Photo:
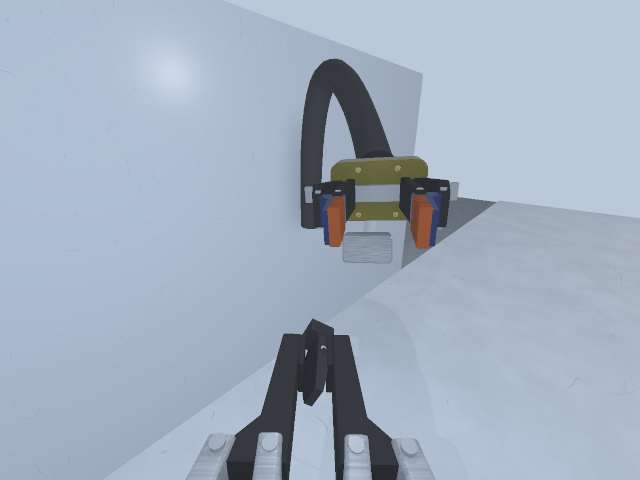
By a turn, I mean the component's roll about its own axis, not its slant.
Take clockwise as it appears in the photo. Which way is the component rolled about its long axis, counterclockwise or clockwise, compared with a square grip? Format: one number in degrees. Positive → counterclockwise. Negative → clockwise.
-26

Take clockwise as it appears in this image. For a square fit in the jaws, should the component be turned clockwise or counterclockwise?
Counterclockwise

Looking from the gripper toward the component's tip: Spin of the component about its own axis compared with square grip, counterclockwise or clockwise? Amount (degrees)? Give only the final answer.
Clockwise, 26°
